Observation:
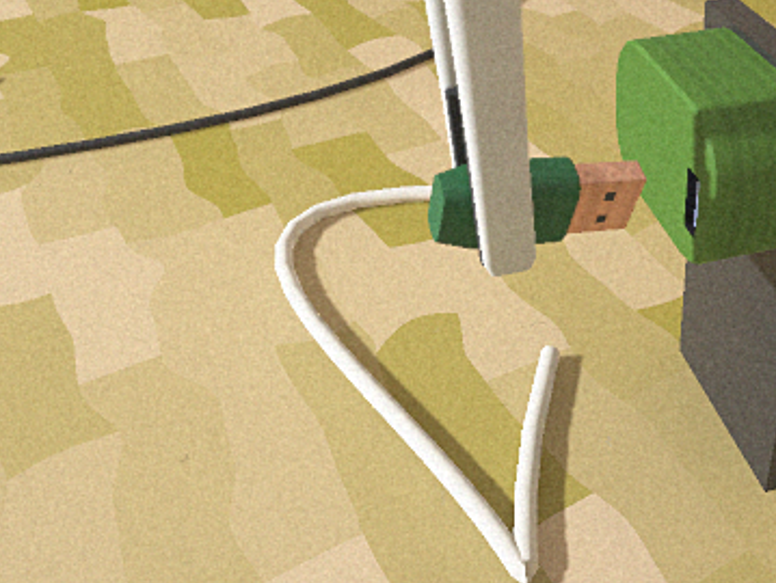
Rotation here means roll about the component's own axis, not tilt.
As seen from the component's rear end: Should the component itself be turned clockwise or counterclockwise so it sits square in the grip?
Counterclockwise

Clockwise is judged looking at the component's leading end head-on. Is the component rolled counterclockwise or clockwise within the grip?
Counterclockwise
